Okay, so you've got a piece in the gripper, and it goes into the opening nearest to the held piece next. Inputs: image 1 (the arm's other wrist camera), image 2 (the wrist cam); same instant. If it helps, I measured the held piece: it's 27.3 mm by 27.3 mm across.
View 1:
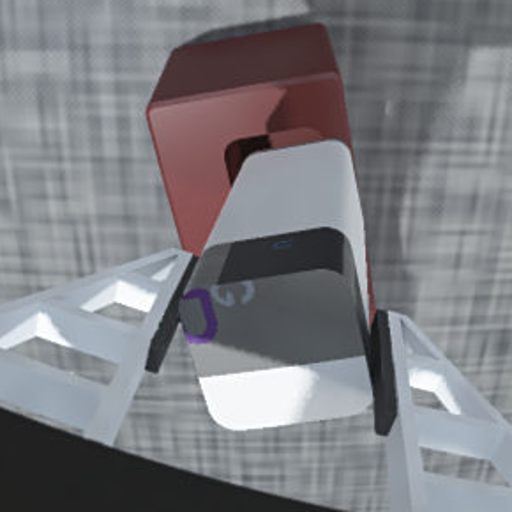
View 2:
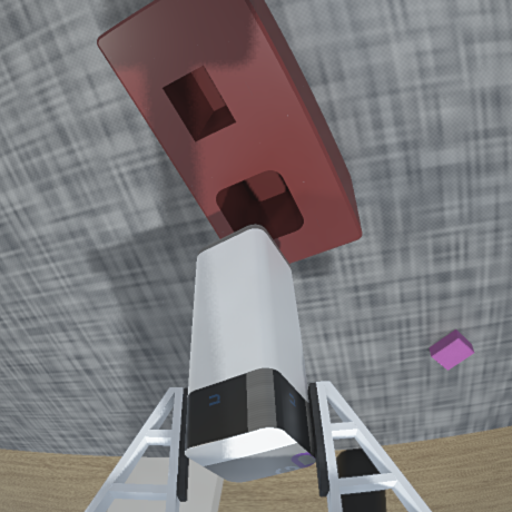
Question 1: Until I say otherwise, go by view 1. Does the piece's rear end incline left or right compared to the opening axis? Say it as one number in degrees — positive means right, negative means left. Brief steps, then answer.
Tip at x=304, y=196
50 mm back along its center line: x=288, y=284
If it were straight, that would be at x=316, y=316
The difference has a component of 25.4 px left
At about 5.25 px/mm, that's 25.4 / 5.25 = 4.8 mm
Its rear end leans asin(4.8 / 50) = 6° that way, so its tip points right
Answer: -6
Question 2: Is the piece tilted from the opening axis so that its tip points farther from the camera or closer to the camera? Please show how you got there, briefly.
If it were straight, the piece would be seen about 28° from end-on
It's seen about 20° from end-on
Its rear end leans 28 - 20 = 8° closer to the camera, so its tip points farther from the camera
Answer: Farther
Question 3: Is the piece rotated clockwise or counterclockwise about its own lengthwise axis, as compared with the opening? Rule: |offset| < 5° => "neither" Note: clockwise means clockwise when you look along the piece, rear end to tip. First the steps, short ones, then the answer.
Across its tip, its midline runs from x=251, y=205 to x=357, y=186
Matched to the opening, that would run from x=251, y=203 to x=357, y=188
So it's rolled about 2° counterclockwise
Answer: neither
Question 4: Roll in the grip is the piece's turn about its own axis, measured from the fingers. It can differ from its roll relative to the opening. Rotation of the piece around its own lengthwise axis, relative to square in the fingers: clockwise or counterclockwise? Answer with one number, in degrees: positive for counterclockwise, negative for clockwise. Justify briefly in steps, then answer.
Across its tip, its midline runs from x=251, y=205 to x=357, y=186
Square in the fingers, that would run from x=252, y=180 to x=355, y=211
So it's rolled about 28° counterclockwise
Answer: 28
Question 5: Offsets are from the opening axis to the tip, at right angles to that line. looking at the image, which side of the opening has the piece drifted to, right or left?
right
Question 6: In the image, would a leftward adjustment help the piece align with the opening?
Yes
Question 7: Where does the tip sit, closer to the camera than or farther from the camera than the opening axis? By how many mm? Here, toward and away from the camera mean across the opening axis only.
Closer, 6.7 mm
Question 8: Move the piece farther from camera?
Yes
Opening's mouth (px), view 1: x=279, y=179
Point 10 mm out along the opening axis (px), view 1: x=280, y=195
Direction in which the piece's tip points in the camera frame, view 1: [0.00, -0.26, 0.97]
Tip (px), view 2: x=244, y=262
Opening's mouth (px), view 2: x=260, y=210
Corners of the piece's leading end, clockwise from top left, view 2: x=192, y=252, x=259, y=220, x=294, y=271, x=231, y=298
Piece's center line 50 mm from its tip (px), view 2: x=249, y=377
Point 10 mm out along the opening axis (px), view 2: x=257, y=223
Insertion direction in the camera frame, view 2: [0.16, -0.61, 0.78]
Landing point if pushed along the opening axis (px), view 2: x=251, y=228
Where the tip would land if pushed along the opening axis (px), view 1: x=299, y=156
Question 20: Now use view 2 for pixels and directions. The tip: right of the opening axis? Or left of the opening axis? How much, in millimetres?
Left, 2.0 mm
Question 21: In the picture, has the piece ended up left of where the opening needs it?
Yes
